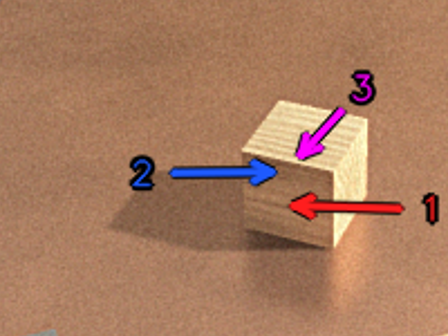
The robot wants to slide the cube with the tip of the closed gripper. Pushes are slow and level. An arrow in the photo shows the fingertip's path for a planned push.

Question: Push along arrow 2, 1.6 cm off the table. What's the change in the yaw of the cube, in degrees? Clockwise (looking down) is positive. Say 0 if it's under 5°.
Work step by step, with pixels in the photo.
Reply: The push goes from (173, 172) to (271, 171).
In the photo, it goes mostly right.
The center of mass is at (306, 173).
The push's line passes through the center of mass.
Pushing right, through the center of mass, slides it with almost no turn.
Answer: 0
